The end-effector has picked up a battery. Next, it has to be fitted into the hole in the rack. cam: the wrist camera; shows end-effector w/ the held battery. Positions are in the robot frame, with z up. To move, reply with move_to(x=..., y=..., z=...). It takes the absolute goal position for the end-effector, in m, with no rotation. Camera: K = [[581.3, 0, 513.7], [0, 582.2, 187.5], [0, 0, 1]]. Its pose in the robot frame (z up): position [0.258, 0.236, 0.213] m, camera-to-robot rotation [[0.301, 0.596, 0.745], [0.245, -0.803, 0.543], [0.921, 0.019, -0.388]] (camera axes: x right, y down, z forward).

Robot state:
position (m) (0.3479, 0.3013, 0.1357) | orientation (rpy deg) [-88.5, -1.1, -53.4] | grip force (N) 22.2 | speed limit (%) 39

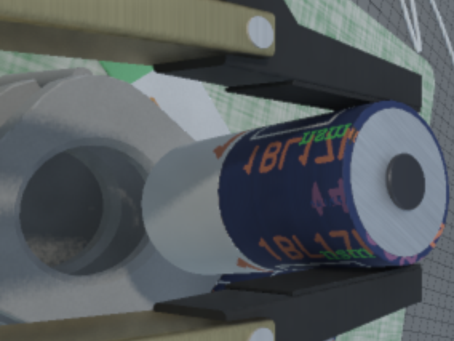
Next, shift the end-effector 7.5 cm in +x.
move_to(x=0.4229, y=0.3013, z=0.1357)

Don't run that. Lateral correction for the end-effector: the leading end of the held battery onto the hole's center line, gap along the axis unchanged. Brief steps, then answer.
Now at (0.3479, 0.3013, 0.1357)
Move by (-0.0060, -0.0063, 0.0000)
x: 0.3479 - 0.0060 = 0.3419
y: 0.3013 - 0.0063 = 0.2950
z: 0.1357 + 0.0000 = 0.1357
=> move_to(x=0.3419, y=0.2950, z=0.1357)
